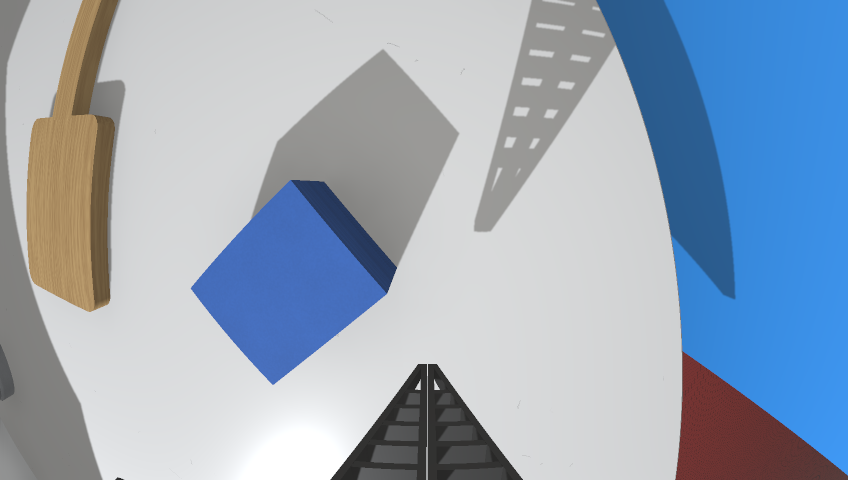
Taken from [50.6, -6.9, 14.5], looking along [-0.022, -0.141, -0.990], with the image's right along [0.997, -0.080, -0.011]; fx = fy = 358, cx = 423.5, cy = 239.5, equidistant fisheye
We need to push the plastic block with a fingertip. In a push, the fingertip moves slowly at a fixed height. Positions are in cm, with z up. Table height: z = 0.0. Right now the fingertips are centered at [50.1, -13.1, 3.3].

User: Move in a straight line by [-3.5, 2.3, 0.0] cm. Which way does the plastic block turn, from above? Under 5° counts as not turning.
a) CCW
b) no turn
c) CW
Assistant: b

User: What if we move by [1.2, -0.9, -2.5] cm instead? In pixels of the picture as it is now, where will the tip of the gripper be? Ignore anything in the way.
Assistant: [457, 357]

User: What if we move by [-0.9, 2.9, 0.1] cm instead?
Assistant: [394, 293]
